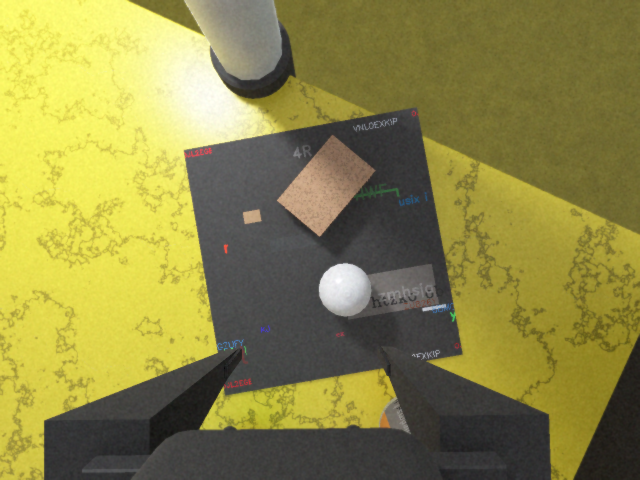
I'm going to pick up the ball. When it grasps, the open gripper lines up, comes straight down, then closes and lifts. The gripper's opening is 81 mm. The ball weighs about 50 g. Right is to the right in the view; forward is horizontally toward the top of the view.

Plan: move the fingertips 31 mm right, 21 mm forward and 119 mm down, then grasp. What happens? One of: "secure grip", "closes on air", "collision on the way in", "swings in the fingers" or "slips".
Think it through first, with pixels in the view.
Open fingertips: (306, 287) and (385, 286)
Their height above the table: 33 mm
Way in: clear.
The fingers overlap it by 21 mm from their tips.
Width at the pads: 51 mm
Once gripped, the pads press on it about 10° from head-on.
Weight: about 50 g
Center of mass: (345, 289), 4 mm horizontally from the middle of where it's gripped
The pads can hold that.
Answer: secure grip

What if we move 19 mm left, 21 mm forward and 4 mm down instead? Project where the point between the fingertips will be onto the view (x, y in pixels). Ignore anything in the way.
(279, 315)

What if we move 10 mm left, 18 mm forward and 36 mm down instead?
(297, 308)

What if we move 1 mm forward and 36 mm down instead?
(312, 331)

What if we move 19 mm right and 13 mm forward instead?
(340, 331)
